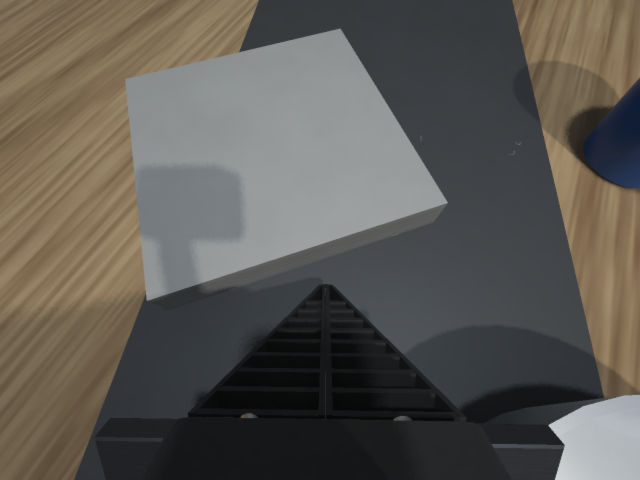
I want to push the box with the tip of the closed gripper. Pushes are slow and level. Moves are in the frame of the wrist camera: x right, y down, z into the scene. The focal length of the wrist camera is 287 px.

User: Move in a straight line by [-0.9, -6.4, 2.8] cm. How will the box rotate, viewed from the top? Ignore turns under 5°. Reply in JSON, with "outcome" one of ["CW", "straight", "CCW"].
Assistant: {"outcome": "CCW"}

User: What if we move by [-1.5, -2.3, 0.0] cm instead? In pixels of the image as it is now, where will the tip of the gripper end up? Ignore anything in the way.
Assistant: [297, 251]

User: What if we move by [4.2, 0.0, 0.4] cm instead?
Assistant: [403, 294]
